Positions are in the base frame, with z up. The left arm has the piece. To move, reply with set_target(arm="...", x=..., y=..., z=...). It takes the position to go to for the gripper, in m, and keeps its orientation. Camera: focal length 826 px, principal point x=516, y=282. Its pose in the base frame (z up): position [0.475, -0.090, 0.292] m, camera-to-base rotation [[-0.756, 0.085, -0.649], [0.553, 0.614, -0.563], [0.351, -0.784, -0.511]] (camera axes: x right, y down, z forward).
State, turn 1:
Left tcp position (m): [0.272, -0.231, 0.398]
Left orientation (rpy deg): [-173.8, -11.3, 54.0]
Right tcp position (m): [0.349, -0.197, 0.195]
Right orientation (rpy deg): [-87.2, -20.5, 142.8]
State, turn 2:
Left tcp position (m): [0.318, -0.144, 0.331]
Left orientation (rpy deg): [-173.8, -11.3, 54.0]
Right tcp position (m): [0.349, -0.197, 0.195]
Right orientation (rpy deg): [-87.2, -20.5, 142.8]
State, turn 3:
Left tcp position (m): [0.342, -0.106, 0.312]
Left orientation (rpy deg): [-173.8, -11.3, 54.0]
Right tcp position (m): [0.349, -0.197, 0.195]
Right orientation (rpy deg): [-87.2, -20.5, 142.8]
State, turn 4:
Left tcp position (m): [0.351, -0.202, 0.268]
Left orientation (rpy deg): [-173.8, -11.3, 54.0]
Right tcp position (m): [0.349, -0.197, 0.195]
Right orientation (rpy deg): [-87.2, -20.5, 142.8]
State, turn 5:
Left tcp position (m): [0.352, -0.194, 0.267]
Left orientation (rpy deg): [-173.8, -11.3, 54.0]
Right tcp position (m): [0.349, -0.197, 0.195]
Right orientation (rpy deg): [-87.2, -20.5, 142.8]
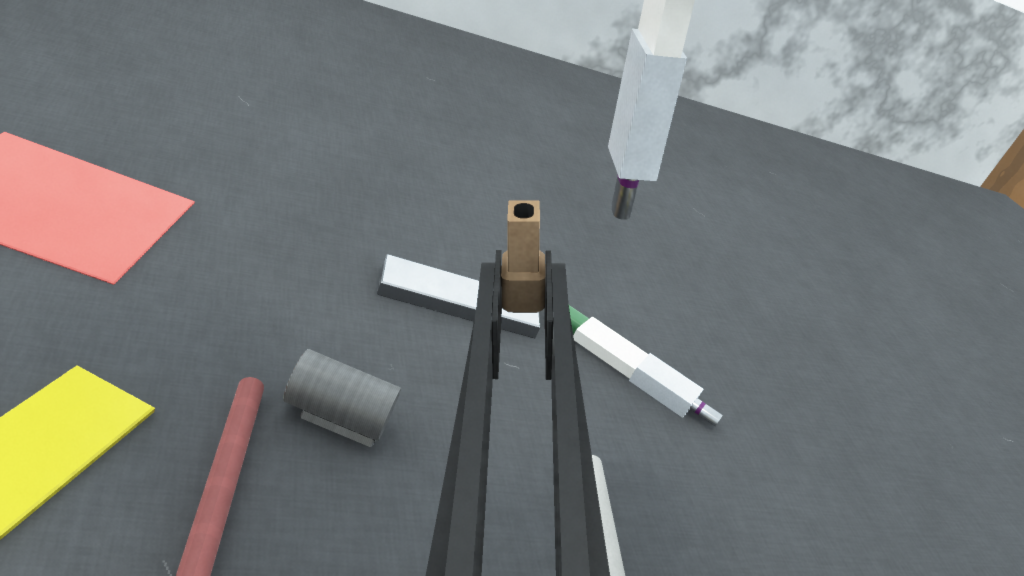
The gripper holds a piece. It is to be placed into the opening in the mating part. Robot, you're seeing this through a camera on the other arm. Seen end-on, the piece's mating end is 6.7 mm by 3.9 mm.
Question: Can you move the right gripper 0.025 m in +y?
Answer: set_target(arm="right", x=0.349, y=-0.172, z=0.195)
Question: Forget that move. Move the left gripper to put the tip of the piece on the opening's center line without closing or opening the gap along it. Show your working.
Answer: Now at [0.352, -0.194, 0.267]
Move by [0.015, -0.013, -0.007]
x: 0.352 + 0.015 = 0.367
y: -0.194 - 0.013 = -0.207
z: 0.267 - 0.007 = 0.260
Final answer: set_target(arm="left", x=0.367, y=-0.207, z=0.260)
